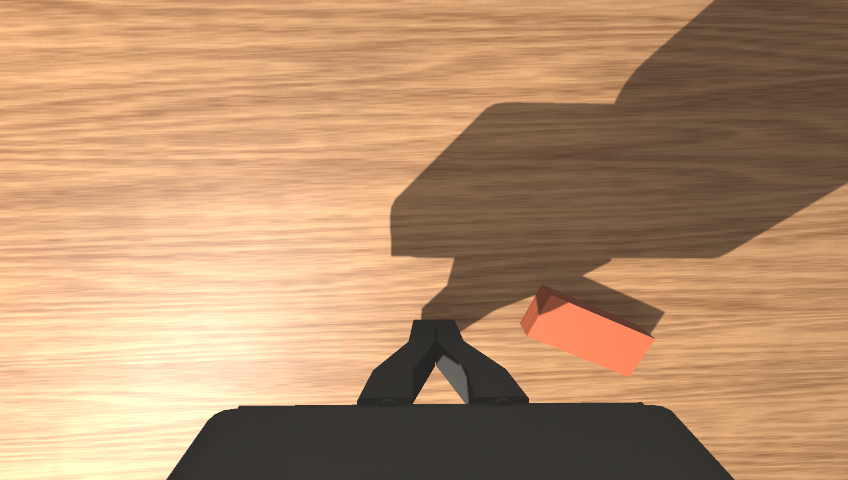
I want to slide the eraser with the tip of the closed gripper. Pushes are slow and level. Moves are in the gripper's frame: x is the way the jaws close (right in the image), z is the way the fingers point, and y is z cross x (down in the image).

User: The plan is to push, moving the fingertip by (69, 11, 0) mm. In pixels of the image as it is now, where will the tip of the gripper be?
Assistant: (579, 352)

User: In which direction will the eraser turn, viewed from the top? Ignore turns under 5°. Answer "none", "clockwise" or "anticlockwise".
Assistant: none
